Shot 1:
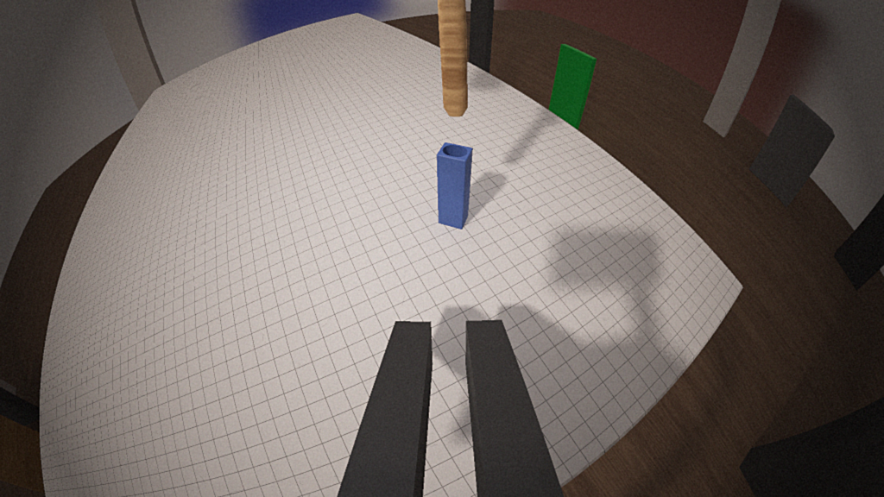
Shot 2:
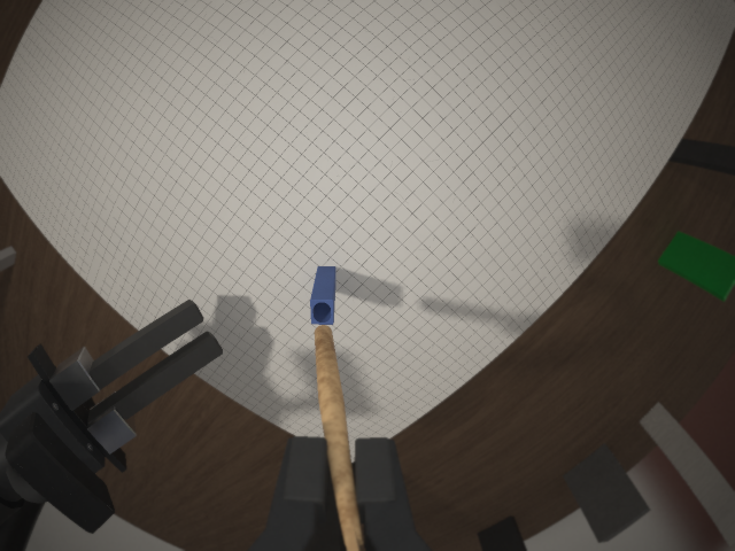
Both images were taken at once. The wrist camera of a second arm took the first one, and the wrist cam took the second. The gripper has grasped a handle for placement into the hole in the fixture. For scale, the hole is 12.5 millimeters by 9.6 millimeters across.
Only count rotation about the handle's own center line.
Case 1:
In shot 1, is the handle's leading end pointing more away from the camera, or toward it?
away
